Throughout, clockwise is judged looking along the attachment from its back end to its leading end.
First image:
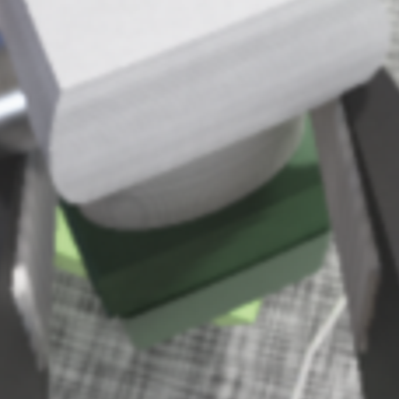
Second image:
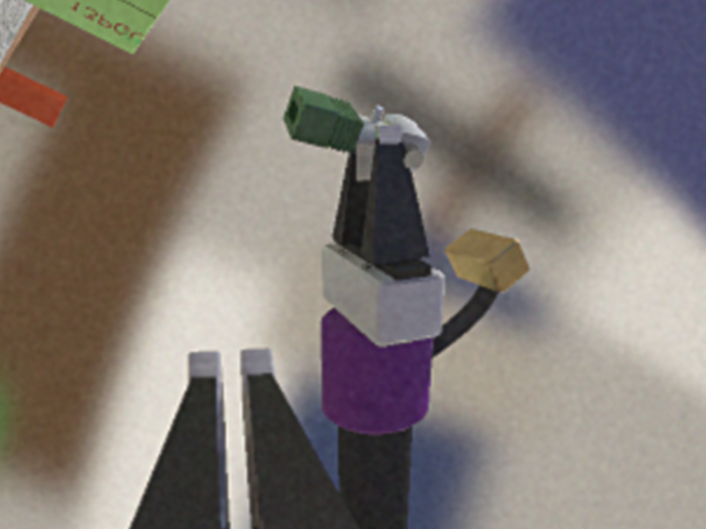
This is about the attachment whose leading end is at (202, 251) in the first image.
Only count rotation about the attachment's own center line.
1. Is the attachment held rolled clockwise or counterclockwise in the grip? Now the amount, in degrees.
counterclockwise, 21°

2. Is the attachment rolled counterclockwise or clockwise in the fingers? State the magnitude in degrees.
counterclockwise, 21°
